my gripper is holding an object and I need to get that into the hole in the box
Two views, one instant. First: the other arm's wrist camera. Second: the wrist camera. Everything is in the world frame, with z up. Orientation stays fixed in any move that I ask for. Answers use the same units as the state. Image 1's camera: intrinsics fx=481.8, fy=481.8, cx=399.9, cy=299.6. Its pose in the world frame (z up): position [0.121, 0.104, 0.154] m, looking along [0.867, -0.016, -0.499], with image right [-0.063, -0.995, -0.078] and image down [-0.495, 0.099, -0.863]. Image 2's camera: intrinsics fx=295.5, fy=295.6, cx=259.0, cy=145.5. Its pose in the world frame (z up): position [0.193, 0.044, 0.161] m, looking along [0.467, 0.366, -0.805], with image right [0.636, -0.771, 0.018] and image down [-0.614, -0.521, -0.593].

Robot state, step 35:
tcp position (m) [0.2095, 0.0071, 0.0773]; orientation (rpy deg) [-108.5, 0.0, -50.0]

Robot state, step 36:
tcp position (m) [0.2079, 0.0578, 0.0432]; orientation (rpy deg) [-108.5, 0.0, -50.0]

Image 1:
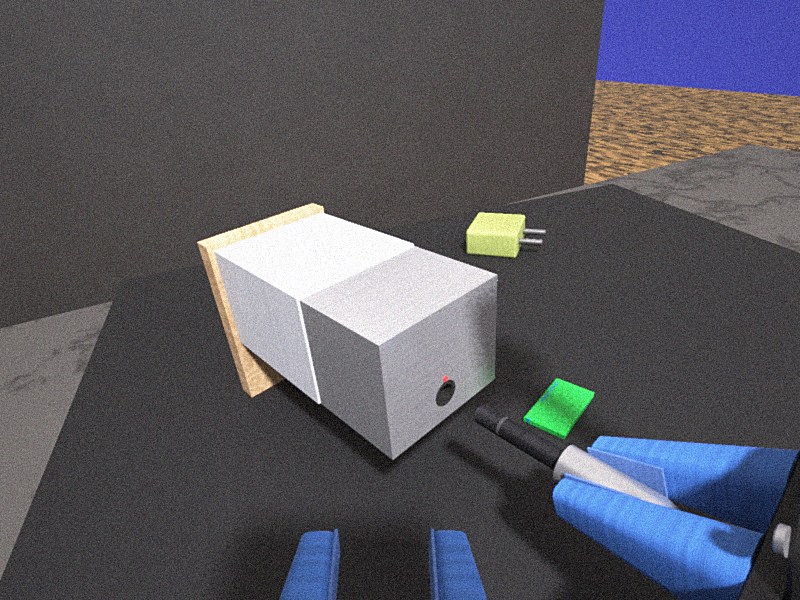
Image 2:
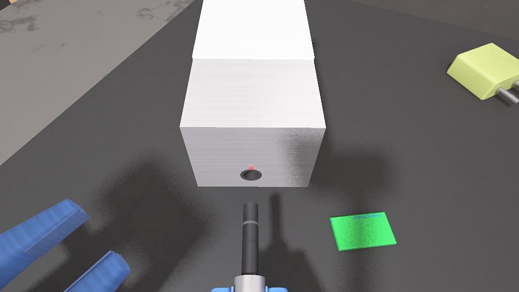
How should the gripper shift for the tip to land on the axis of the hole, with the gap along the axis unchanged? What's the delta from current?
[0.0000, 0.0000, 0.0000]

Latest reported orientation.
[-108.5, 0.0, -50.0]
